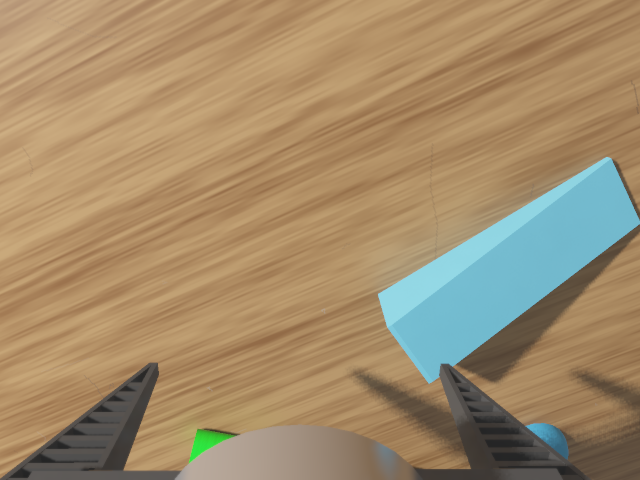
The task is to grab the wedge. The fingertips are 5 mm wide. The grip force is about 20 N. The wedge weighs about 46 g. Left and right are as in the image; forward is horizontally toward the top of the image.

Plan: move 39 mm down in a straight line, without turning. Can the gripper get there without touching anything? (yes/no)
no
